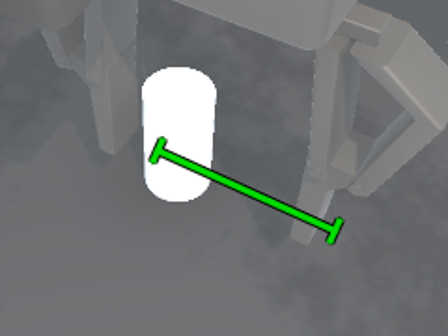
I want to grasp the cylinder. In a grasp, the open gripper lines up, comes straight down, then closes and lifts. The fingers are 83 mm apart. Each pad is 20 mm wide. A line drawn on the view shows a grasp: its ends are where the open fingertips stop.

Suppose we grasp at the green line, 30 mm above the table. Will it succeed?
No.
